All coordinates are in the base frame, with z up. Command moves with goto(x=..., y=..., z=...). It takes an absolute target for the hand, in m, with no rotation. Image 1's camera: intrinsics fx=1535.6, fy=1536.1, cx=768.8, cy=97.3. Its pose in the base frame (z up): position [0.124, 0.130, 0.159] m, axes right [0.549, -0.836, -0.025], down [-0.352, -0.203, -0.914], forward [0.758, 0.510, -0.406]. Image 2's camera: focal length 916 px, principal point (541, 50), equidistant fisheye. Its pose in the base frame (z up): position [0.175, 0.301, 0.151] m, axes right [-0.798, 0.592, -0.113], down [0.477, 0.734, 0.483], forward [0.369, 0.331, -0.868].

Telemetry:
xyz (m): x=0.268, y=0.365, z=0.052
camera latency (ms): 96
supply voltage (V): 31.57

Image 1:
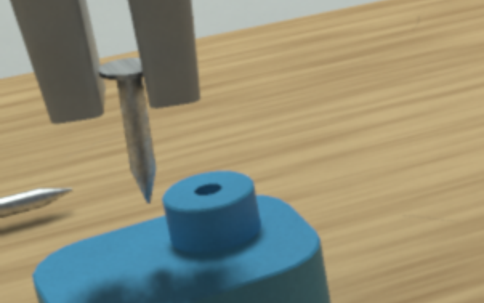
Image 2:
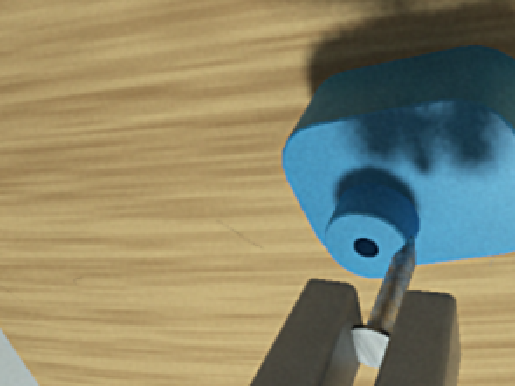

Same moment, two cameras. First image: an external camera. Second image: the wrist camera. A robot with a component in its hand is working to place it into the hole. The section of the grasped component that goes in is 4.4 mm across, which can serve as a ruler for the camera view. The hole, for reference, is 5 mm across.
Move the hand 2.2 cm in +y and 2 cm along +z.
goto(x=0.268, y=0.387, z=0.072)
